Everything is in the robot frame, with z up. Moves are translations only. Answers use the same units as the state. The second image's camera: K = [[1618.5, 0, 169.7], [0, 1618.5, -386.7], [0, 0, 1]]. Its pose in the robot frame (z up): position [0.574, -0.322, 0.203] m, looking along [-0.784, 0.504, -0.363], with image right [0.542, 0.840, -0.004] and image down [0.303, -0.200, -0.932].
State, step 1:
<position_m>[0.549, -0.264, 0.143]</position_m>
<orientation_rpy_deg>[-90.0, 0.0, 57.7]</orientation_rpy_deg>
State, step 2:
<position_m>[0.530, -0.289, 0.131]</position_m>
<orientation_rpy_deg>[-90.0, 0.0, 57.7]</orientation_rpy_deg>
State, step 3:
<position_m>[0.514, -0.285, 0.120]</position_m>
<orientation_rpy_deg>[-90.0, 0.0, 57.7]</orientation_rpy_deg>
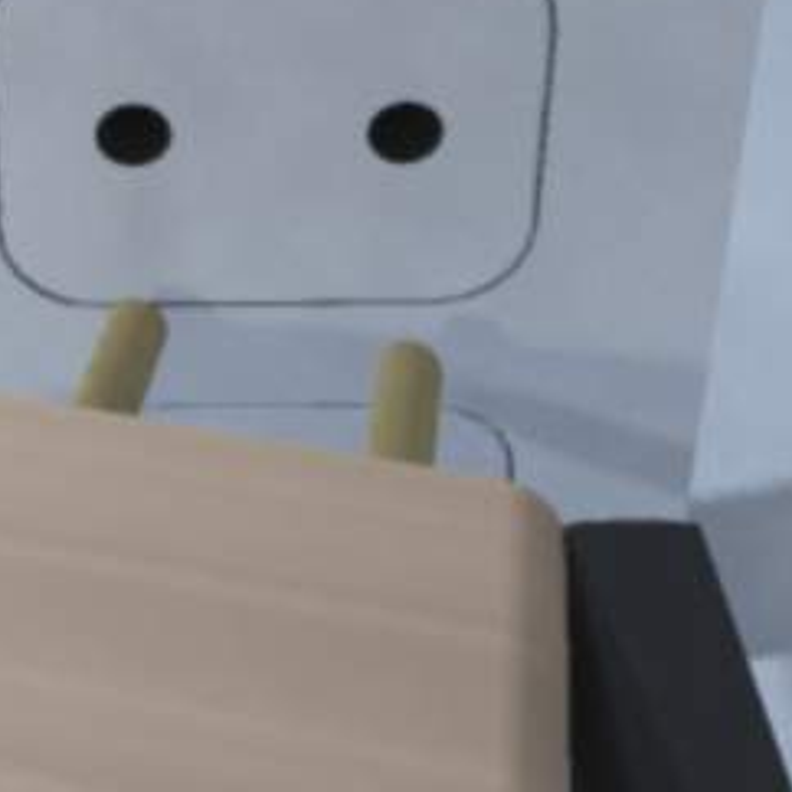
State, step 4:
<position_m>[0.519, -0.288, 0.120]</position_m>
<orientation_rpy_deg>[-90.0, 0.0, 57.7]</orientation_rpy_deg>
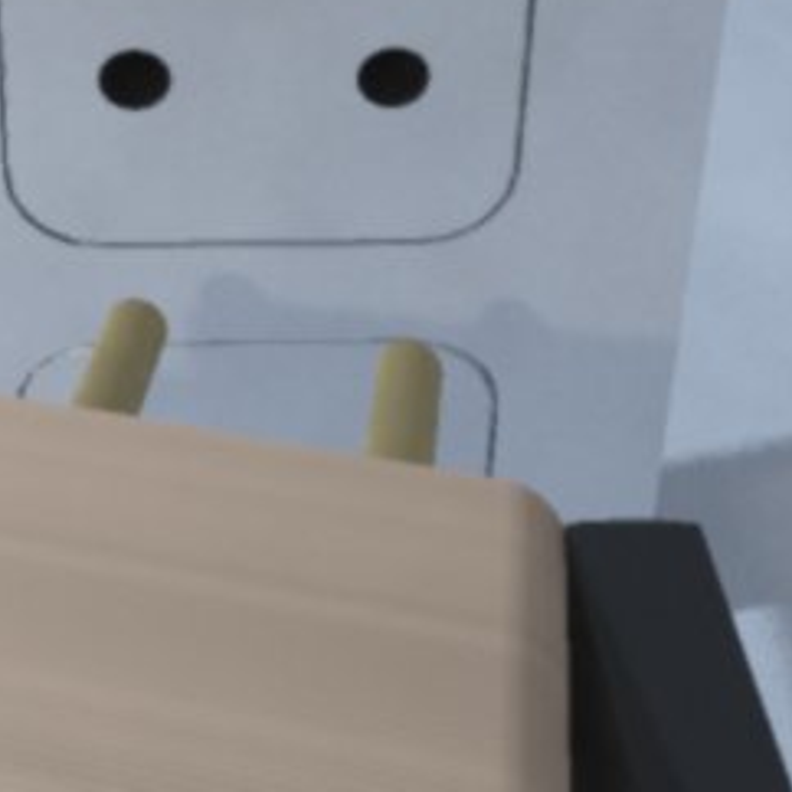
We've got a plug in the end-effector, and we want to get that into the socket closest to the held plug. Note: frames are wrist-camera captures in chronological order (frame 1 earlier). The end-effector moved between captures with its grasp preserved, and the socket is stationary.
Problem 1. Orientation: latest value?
[-90.0, 0.0, 57.7]

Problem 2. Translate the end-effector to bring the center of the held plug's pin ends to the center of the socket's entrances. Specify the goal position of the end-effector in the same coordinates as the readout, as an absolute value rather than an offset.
[0.509, -0.282, 0.133]

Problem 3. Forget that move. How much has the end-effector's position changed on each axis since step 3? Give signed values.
[0.005, -0.003, 0.000]
